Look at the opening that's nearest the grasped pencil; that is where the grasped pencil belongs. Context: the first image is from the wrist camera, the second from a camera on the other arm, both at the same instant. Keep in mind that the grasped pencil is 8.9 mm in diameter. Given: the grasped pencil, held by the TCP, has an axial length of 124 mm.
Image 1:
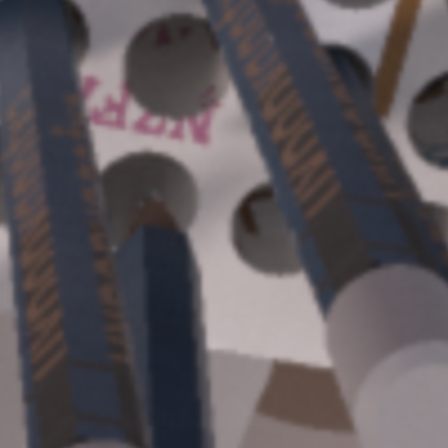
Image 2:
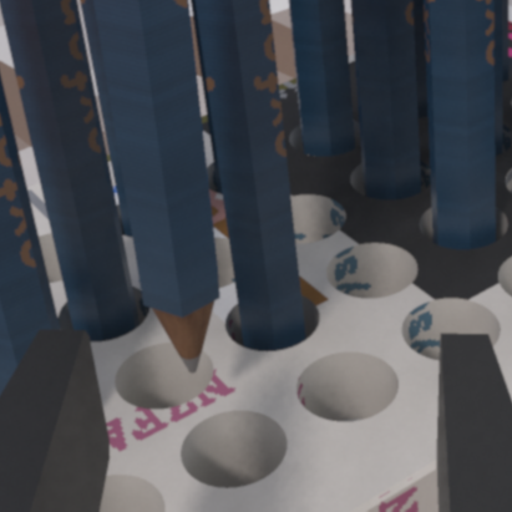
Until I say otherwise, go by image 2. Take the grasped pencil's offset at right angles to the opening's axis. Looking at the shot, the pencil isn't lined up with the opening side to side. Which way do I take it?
Right

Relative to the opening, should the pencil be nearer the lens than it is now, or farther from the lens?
Nearer

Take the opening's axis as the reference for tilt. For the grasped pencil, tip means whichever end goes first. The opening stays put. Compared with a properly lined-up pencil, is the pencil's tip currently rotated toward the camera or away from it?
The tip is rotated 8° away from the camera.

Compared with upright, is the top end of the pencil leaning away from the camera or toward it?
toward
